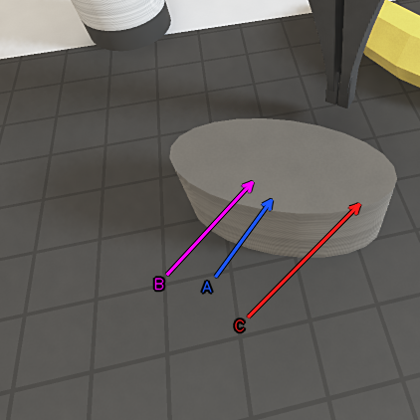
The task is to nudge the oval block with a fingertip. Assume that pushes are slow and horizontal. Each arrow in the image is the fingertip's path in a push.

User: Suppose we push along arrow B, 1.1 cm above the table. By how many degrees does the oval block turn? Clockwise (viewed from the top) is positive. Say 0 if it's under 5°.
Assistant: 27
